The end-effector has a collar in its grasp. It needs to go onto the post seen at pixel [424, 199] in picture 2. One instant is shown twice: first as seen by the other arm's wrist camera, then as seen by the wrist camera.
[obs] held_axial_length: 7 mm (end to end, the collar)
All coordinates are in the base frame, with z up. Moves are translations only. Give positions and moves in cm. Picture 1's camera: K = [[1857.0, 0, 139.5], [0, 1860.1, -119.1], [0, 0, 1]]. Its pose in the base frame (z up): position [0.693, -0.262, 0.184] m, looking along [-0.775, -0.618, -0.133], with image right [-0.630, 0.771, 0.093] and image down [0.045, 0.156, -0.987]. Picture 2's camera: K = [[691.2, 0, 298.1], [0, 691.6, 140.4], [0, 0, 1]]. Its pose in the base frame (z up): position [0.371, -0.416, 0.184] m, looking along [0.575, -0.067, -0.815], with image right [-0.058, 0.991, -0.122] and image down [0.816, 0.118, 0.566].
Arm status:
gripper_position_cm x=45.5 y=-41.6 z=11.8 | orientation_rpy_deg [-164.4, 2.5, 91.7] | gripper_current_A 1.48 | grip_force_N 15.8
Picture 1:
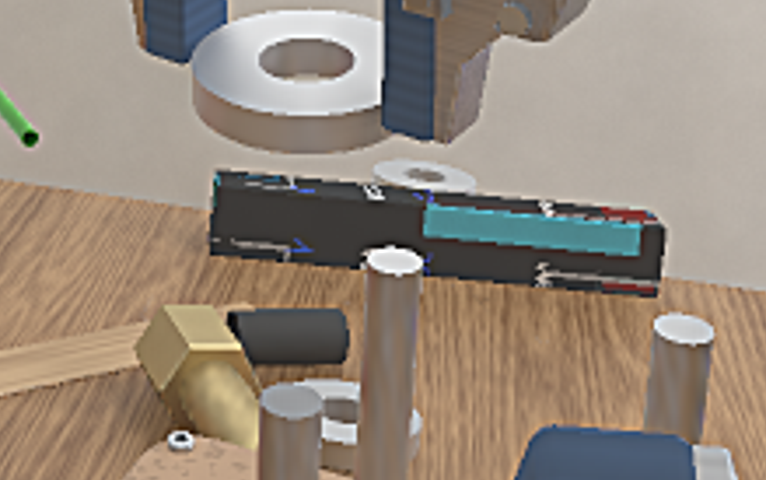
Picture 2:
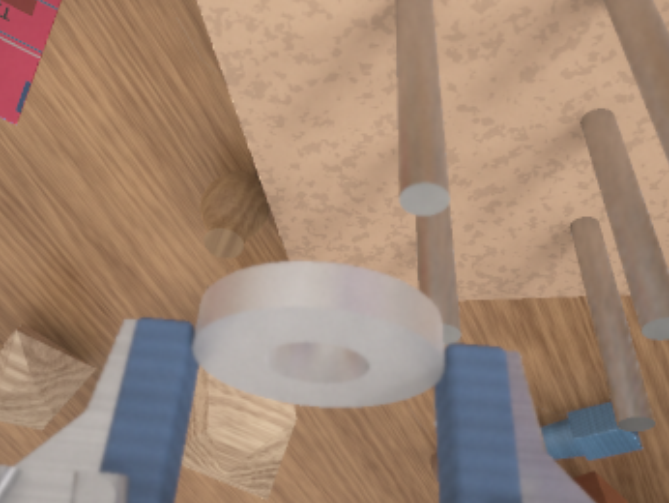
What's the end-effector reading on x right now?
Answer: 45.5 cm
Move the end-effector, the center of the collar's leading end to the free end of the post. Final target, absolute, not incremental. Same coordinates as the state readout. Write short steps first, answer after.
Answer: Now at x=45.5 y=-41.6 z=11.8
Move by x=-0.7 y=1.5 z=-2.3
x: 45.5 - 0.7 = 44.8
y: -41.6 + 1.5 = -40.1
z: 11.8 - 2.3 = 9.5
So: x=44.8 y=-40.1 z=9.5
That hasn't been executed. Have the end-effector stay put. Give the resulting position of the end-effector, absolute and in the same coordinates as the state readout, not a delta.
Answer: x=45.5 y=-41.6 z=11.8
